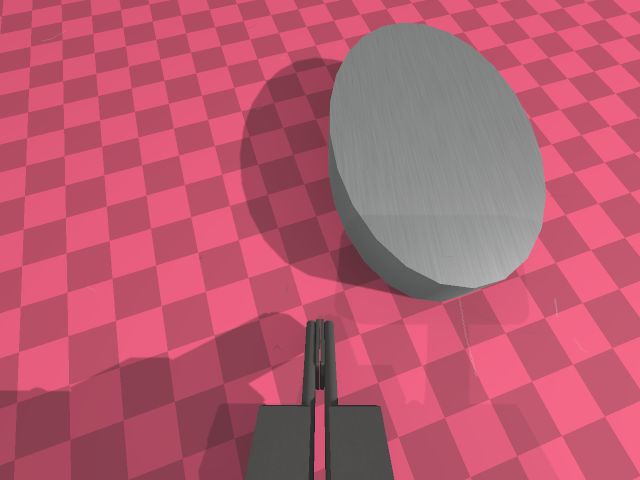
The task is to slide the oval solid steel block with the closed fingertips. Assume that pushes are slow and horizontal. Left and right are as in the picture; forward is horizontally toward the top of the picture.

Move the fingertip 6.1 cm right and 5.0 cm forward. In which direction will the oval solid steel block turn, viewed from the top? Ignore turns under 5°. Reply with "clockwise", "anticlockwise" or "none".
anticlockwise
